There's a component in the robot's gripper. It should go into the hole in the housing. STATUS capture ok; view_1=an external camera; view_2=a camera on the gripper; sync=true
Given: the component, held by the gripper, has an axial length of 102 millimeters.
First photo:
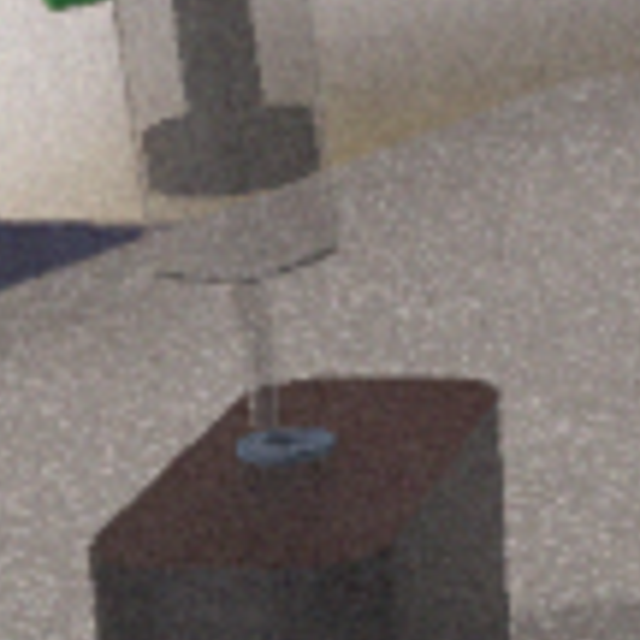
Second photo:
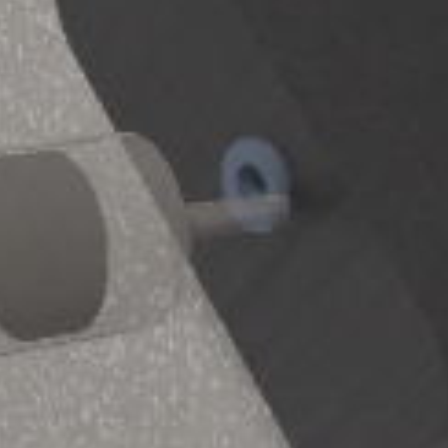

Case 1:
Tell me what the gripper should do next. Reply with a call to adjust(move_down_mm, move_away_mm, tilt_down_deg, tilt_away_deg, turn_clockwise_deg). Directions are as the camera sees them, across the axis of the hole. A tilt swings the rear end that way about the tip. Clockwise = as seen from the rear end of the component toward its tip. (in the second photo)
adjust(-3.6, 5.5, 6, 0, 0)
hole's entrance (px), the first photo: (285, 440)
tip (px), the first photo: (267, 424)
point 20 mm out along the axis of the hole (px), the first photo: (274, 275)
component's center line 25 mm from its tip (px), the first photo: (240, 224)
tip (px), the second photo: (281, 208)
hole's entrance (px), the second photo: (251, 186)
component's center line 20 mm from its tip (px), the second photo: (142, 229)
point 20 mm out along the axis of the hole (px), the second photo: (117, 221)
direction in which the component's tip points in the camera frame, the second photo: [0.85, -0.11, 0.51]
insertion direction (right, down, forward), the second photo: [0.83, -0.21, 0.52]
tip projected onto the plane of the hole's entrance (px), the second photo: (285, 207)
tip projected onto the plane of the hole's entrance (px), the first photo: (267, 429)
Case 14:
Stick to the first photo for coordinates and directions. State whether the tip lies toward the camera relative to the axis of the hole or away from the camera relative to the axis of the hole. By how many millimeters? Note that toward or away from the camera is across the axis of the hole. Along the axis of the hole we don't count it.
away, 6 mm
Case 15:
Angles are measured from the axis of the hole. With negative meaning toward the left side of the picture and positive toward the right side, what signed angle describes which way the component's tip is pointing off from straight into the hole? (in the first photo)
+3.4°
